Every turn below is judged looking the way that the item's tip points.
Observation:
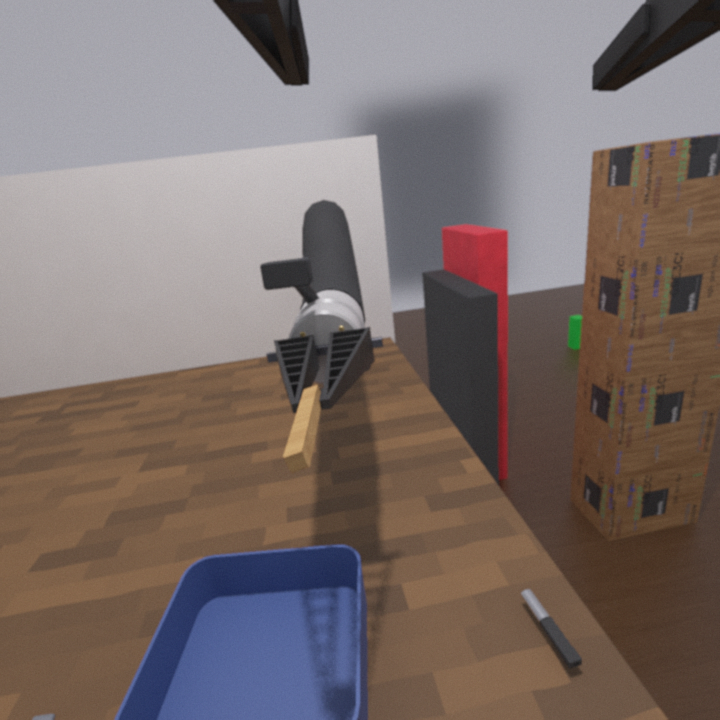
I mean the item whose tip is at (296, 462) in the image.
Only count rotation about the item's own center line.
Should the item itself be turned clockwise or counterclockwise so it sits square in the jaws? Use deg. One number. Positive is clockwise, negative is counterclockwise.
-13

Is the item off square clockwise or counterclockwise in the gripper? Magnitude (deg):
clockwise, 13 degrees
